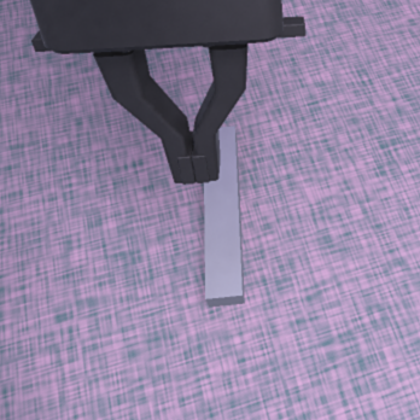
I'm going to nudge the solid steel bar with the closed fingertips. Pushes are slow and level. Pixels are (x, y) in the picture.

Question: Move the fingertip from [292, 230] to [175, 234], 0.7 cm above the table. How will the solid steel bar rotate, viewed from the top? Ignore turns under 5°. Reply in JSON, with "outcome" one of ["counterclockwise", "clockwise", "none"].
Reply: {"outcome": "clockwise"}
